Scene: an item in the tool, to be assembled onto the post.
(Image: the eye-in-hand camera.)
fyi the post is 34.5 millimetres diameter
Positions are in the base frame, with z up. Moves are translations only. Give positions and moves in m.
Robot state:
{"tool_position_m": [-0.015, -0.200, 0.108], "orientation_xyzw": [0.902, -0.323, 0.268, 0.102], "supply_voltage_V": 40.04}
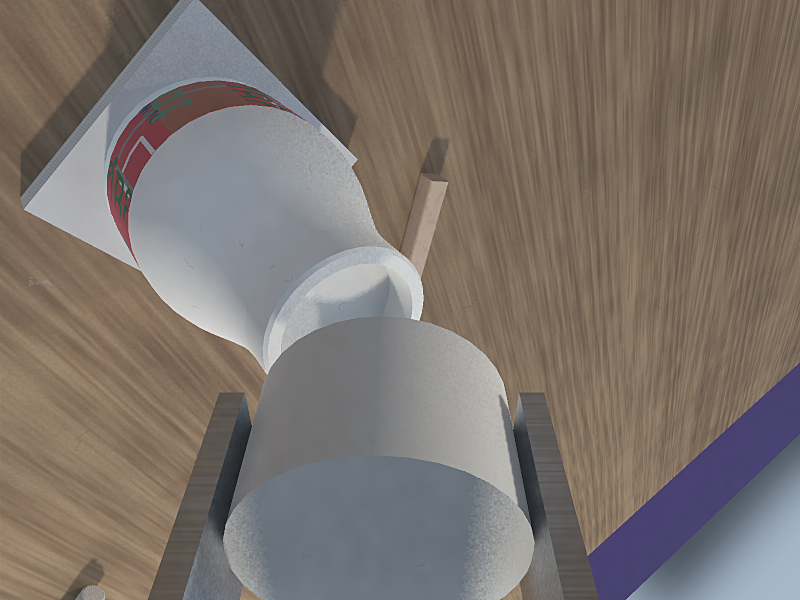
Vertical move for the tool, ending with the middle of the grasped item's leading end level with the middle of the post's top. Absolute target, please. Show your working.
Now at [-0.015, -0.200, 0.108]
Move by [0.000, 0.000, -0.020]
x: -0.015 + 0.000 = -0.015
y: -0.200 + 0.000 = -0.200
z: 0.108 - 0.020 = 0.088
So: [-0.015, -0.200, 0.088]
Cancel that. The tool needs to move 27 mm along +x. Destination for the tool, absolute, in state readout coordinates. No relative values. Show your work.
Now at [-0.015, -0.200, 0.108]
Move by [0.027, 0.000, 0.000]
x: -0.015 + 0.027 = 0.012
y: -0.200 + 0.000 = -0.200
z: 0.108 + 0.000 = 0.108
So: [0.012, -0.200, 0.108]
